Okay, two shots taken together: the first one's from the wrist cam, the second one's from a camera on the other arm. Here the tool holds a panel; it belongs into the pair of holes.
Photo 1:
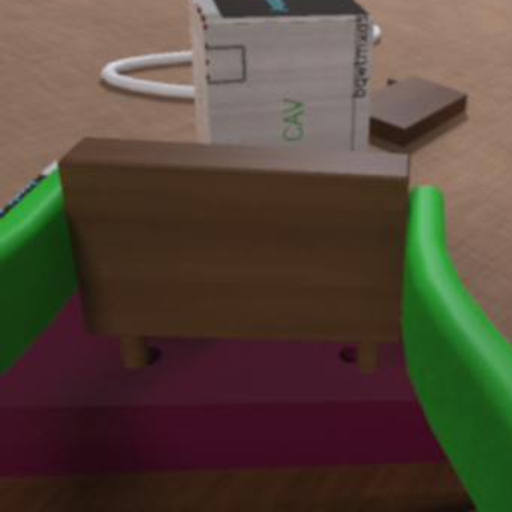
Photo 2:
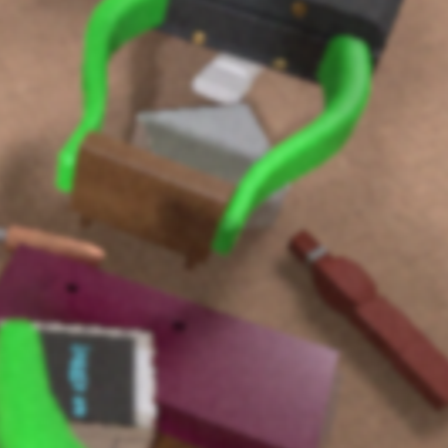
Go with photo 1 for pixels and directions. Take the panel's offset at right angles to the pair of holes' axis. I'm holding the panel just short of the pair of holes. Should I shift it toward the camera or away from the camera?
I should shift it away from the camera.
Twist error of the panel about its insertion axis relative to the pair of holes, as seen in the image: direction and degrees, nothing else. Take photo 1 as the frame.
clockwise 4°
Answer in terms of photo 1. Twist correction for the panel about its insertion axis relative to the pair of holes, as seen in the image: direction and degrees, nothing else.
counterclockwise 4°
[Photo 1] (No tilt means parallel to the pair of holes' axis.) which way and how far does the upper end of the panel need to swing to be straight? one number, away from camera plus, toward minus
-3°
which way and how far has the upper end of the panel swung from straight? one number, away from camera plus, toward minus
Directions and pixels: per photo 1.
+3°
